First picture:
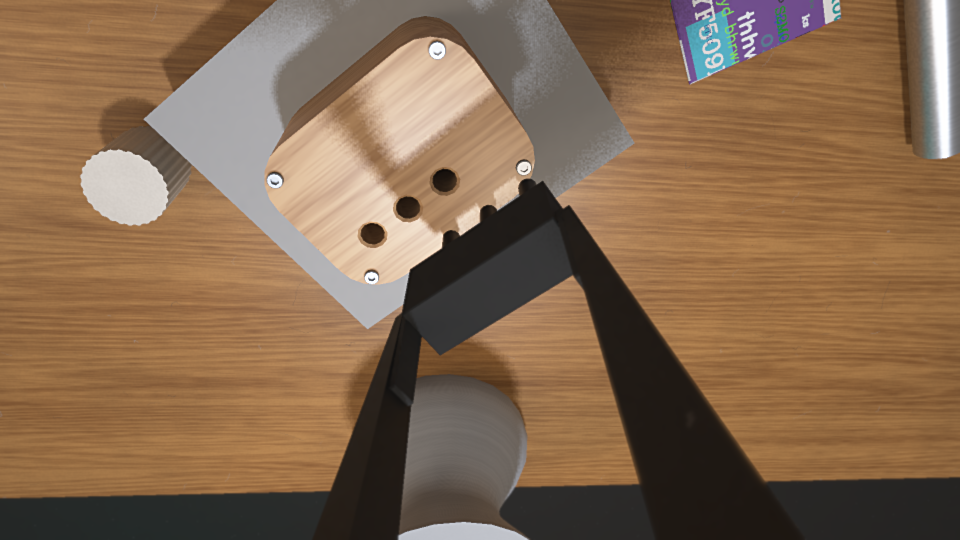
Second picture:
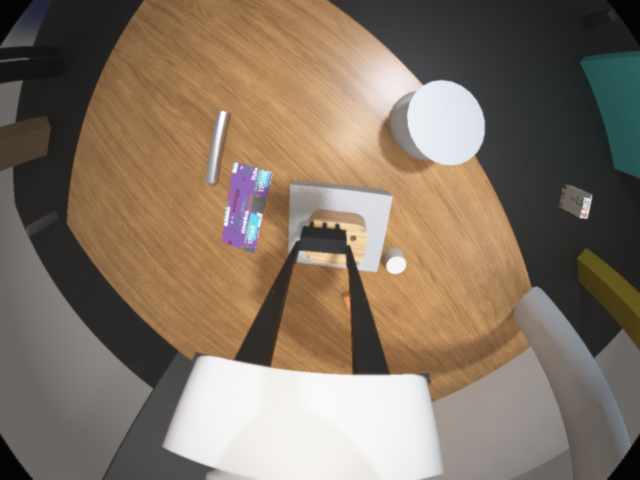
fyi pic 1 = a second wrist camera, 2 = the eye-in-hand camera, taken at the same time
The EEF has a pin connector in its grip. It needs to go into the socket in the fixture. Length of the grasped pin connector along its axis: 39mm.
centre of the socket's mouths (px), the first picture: [408, 208]
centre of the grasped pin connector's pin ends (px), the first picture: [488, 213]
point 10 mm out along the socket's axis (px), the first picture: [408, 225]
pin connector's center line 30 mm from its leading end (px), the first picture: [491, 269]
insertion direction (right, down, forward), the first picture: [-0.10, -0.49, 0.86]
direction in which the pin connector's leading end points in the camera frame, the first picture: [0.00, -0.48, 0.88]
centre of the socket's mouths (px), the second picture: [340, 237]
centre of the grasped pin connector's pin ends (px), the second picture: [324, 224]
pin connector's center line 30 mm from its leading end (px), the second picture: [323, 240]
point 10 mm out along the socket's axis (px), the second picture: [340, 241]
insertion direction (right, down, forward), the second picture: [0.12, -0.42, 0.90]
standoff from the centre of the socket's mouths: 3.6 mm
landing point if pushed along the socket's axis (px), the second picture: [325, 223]
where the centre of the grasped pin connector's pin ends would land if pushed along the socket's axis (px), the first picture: [487, 207]
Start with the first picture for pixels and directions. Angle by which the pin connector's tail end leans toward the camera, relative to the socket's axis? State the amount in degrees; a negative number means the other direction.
2
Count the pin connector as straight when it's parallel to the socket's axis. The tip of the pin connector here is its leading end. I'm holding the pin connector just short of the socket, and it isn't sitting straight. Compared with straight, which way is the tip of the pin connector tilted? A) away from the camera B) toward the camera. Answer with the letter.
A
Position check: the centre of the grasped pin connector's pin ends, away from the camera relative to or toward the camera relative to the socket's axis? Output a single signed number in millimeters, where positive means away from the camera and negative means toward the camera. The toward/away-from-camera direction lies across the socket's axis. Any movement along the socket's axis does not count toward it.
3.1
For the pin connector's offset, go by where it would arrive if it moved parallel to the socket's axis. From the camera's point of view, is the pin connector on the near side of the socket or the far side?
The far side.
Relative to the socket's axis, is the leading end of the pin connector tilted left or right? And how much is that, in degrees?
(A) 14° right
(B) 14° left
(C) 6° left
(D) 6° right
D
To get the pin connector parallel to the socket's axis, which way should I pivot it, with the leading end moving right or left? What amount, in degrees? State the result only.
left, 6°
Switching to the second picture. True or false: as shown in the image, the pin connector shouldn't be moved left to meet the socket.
True
